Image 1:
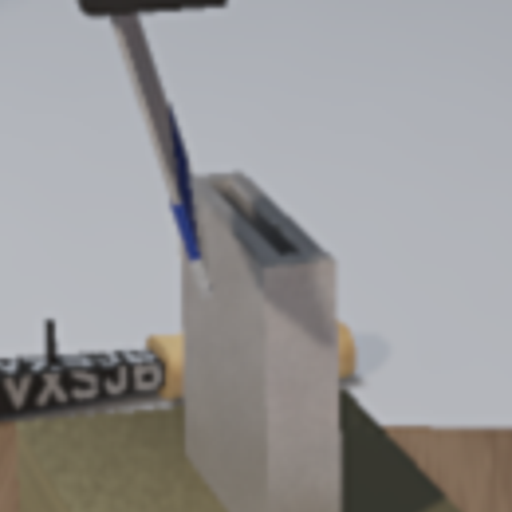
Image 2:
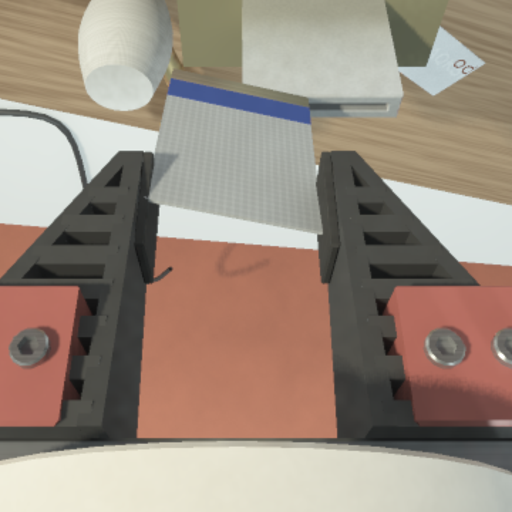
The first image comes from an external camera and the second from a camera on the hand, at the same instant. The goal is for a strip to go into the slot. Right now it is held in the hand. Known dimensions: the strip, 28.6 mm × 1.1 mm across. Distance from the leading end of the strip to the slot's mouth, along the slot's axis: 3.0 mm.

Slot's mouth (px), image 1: [253, 214]
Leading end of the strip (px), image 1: [200, 242]
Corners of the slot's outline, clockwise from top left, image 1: [207, 180], [227, 178], [303, 252], [281, 254]
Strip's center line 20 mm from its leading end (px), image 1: [139, 61]
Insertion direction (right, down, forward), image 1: [0.04, 0.98, 0.20]
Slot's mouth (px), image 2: [321, 107]
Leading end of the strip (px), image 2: [240, 85]
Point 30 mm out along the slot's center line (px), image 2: [333, 223]
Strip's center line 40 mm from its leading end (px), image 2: [234, 213]
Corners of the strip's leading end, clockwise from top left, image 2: [173, 68], [307, 97], [306, 101], [172, 73]
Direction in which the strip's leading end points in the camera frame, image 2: [0.03, -0.61, 0.79]
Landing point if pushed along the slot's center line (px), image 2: [240, 74]
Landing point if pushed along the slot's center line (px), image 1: [201, 271]
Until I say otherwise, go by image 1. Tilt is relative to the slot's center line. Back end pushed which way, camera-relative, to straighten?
Away from the camera.
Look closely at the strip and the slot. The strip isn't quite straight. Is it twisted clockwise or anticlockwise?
clockwise
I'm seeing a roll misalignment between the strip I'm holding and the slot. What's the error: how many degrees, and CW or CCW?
12.7° CW
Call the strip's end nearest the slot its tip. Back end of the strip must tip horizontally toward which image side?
Right
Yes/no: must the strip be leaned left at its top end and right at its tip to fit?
no
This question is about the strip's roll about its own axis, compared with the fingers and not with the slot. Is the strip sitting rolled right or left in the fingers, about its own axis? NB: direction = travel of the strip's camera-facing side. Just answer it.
Left
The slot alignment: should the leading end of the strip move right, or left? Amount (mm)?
Right, 5.5 mm
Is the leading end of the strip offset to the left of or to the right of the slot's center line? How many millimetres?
Left, 5.5 mm
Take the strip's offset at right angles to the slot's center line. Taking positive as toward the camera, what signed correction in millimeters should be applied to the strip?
-20.0 mm
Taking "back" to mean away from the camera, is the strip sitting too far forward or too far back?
too far forward
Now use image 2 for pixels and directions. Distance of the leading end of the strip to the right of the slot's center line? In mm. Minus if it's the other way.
-16.9
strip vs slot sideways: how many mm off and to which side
16.9 mm, left
